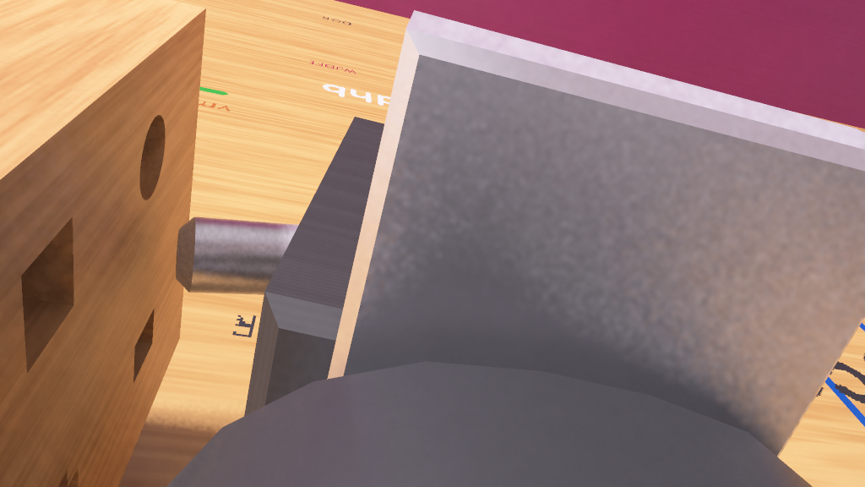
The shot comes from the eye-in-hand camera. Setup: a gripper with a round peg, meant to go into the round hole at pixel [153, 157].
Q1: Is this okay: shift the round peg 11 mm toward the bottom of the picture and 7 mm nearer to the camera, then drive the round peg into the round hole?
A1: No. That move goes the wrong way. Swing the round peg's tail end 5.9° toward the bottom of the picture and 13.0° nearer to the camera, pivoting on its tip. Move the round peg 11 mm toward the top of the picture and 7 mm nearer to the camera. Then guide it straight in.

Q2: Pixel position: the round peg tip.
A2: (177, 253)

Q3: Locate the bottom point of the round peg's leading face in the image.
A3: (175, 278)

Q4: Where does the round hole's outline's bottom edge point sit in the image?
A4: (145, 200)

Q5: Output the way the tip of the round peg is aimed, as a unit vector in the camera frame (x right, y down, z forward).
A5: [-0.91, -0.06, -0.40]

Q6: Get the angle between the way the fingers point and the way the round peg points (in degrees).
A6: 110.7°

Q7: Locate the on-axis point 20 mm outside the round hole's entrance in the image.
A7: (317, 189)

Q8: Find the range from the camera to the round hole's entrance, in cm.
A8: 8.7 cm

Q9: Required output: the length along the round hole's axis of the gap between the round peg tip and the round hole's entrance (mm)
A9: 4 mm

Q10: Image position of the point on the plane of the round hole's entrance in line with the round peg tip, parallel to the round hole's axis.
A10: (149, 249)
